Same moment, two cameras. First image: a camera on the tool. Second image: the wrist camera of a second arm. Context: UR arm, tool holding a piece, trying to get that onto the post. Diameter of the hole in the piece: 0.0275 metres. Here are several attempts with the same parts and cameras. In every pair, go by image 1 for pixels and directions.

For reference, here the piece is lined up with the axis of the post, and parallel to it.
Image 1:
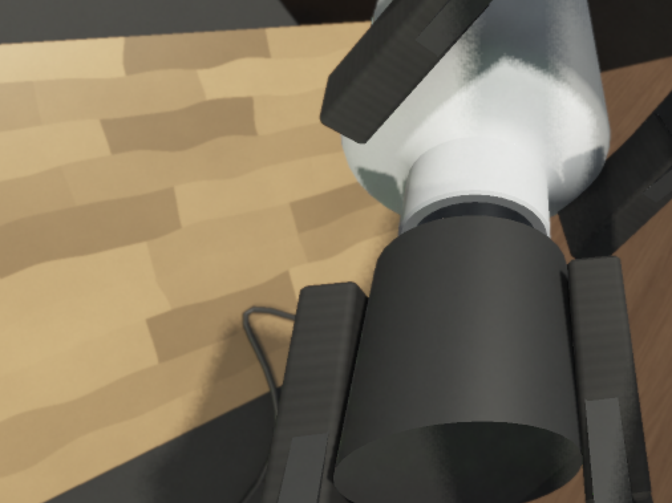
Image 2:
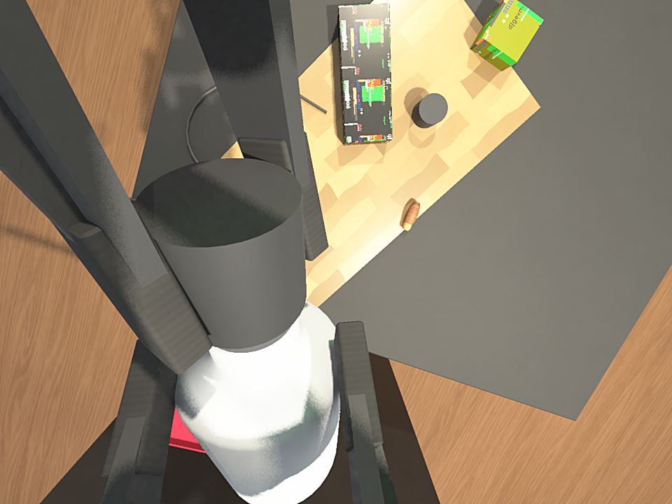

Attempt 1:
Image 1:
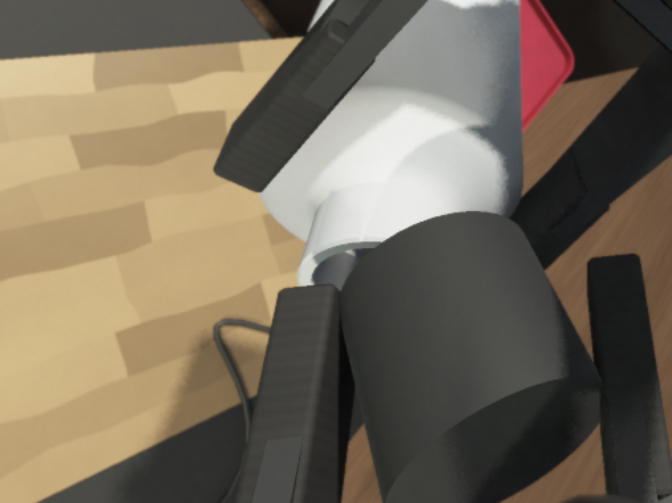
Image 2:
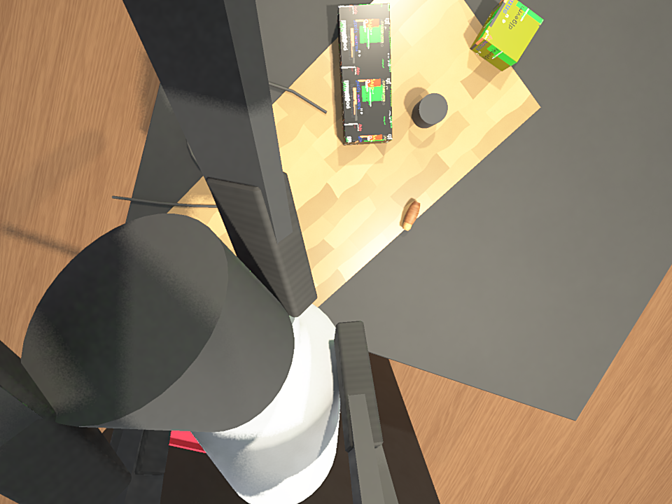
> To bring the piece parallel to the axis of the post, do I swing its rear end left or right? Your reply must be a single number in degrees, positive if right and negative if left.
-21
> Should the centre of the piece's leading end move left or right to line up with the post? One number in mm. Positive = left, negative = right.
+10
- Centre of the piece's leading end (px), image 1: (439, 279)
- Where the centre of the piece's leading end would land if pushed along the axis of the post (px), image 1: (442, 248)
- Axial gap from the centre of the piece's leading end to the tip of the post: 6 mm

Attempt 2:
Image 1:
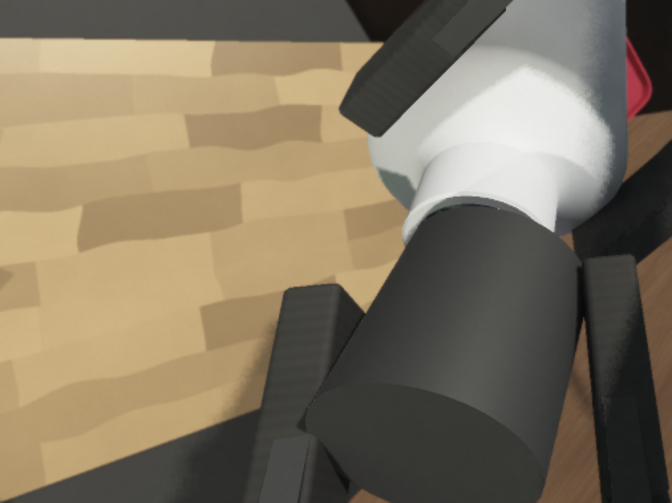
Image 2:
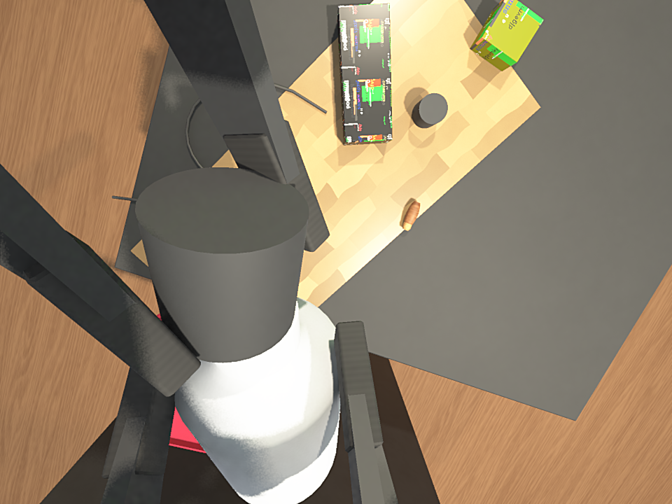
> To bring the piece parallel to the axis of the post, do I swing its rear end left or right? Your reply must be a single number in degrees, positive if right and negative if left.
+9
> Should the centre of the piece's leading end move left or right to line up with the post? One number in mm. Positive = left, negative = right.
+4
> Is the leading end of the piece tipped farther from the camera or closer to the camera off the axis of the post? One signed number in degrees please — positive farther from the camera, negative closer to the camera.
+2
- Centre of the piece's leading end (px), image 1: (498, 276)
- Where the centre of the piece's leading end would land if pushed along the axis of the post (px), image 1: (503, 247)
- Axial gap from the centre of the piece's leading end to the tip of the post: 6 mm

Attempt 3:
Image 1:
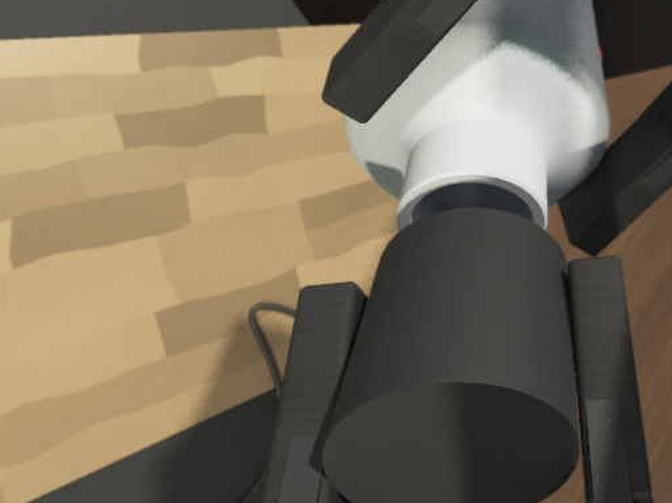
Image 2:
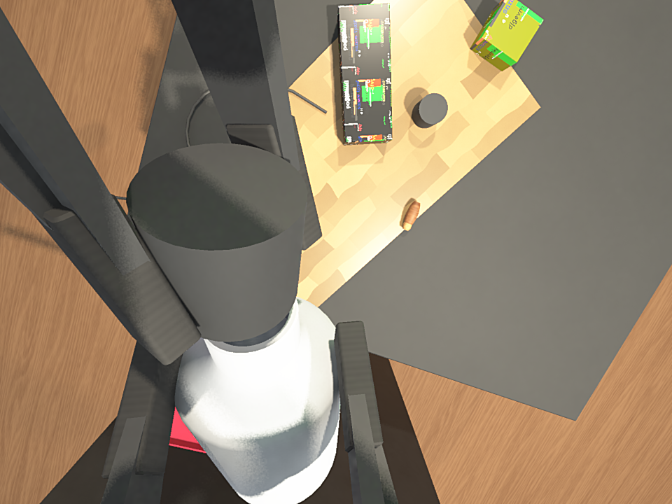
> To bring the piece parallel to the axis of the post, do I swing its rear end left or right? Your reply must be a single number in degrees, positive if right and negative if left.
+1
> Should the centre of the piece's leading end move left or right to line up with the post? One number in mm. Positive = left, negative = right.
+1
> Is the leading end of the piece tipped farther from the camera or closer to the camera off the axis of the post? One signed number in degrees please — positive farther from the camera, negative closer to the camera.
+8
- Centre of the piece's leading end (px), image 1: (475, 278)
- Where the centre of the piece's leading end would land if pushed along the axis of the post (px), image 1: (479, 232)
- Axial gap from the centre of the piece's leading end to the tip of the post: 10 mm

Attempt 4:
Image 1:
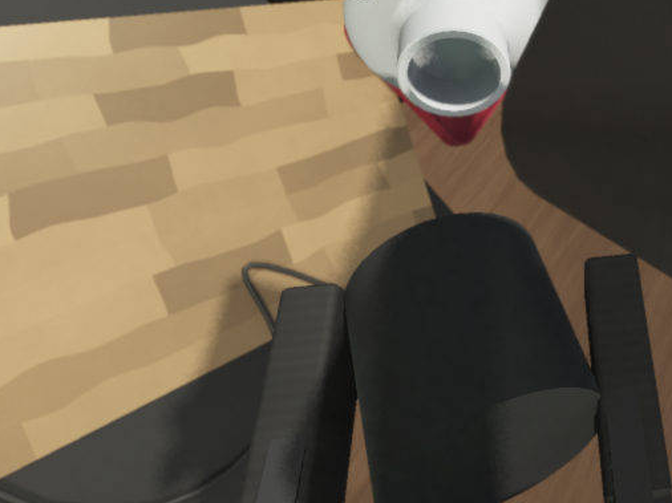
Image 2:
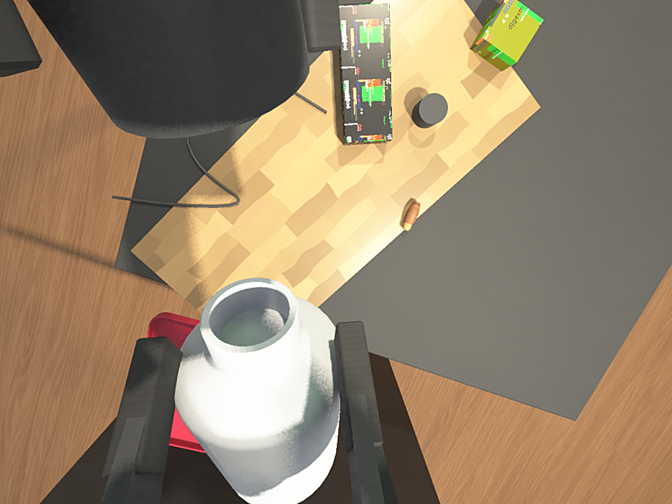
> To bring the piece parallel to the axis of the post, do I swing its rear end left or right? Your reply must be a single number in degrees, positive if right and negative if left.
-13
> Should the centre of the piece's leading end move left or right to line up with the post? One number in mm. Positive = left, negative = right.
-3
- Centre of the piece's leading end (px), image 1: (445, 278)
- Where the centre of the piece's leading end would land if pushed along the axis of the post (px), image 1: (443, 74)
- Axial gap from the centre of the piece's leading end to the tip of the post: 56 mm
